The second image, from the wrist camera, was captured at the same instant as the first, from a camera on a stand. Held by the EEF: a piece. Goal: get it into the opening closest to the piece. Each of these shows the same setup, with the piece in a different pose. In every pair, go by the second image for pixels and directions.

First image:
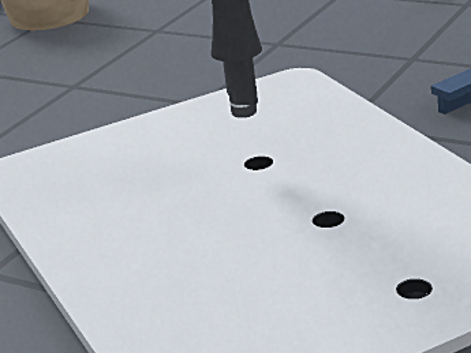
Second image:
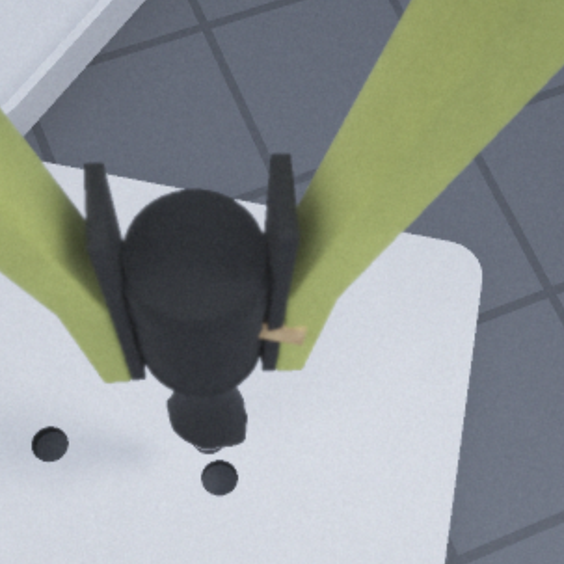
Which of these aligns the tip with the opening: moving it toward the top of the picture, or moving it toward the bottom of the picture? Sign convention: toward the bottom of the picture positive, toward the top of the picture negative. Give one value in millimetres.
4
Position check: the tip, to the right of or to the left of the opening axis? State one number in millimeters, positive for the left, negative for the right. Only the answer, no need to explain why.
2
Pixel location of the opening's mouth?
(219, 477)

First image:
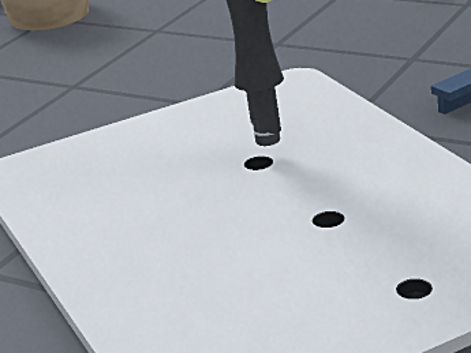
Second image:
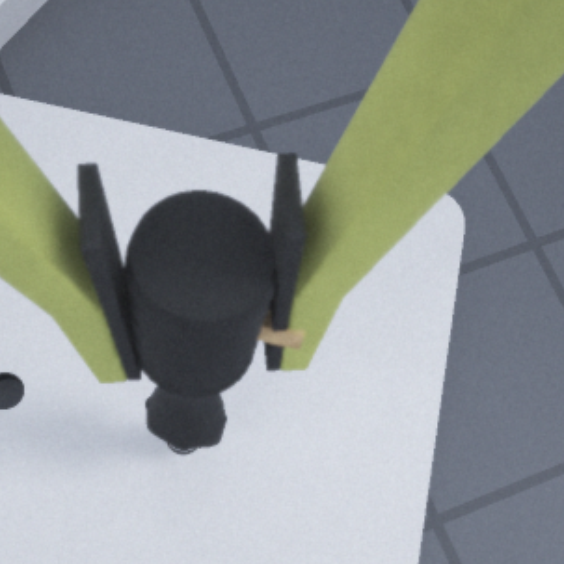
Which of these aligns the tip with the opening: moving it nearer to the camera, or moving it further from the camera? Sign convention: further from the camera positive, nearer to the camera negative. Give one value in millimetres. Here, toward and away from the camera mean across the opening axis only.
4
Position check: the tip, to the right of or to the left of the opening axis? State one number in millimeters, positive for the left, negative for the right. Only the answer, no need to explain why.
1
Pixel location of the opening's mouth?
(186, 428)

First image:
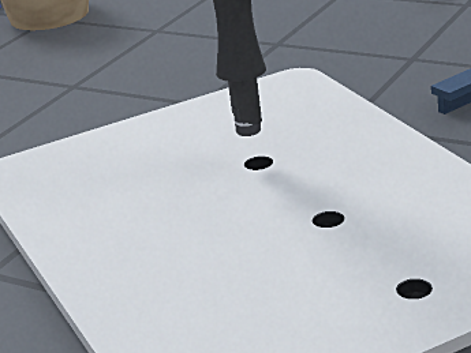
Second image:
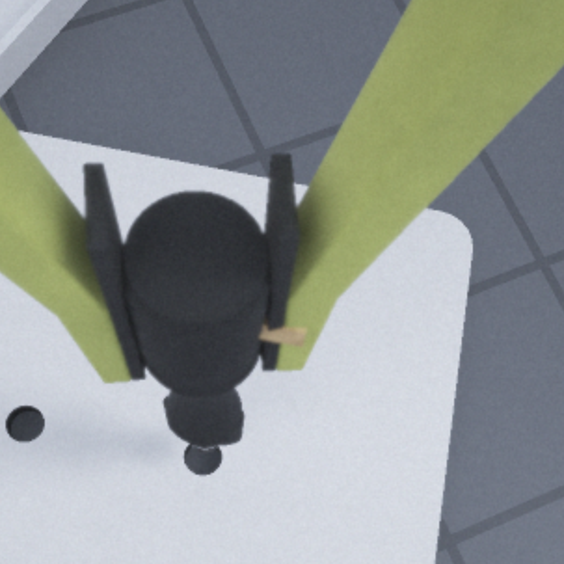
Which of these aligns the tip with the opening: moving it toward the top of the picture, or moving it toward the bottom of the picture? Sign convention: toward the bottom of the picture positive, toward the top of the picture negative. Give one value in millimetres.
2
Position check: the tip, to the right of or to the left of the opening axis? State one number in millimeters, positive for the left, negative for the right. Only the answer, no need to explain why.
-1
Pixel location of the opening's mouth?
(203, 456)

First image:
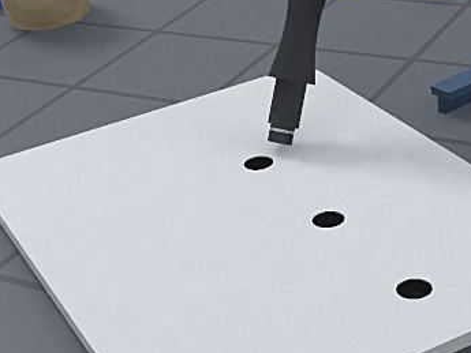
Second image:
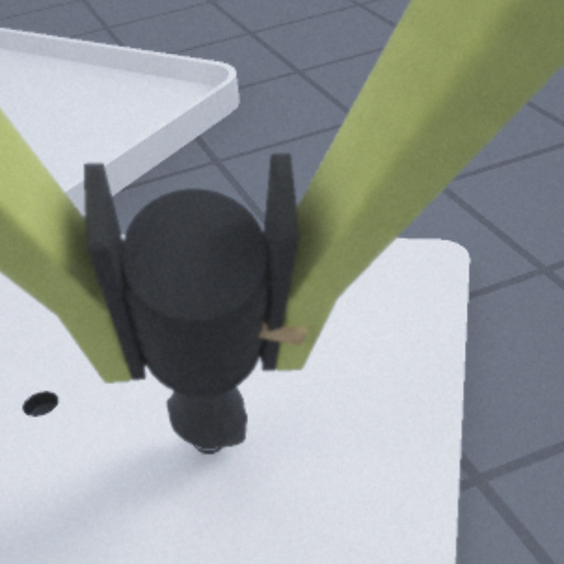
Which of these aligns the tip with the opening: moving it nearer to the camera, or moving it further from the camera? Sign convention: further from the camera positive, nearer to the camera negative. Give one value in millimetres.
9
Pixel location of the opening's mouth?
(206, 415)

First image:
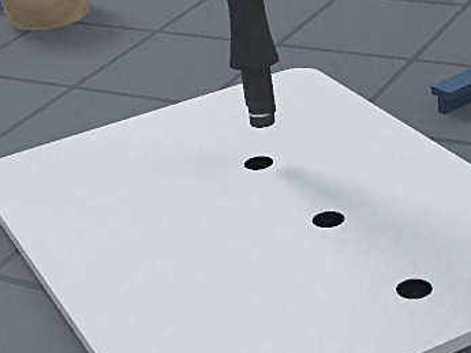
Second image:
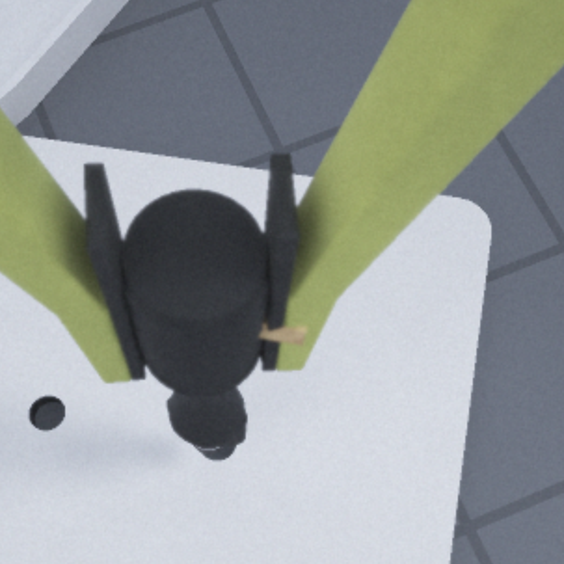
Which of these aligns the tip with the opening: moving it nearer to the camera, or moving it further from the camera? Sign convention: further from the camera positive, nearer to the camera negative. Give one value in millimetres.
2
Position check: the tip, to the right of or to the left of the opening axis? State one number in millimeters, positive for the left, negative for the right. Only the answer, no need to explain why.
1
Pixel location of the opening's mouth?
(217, 442)
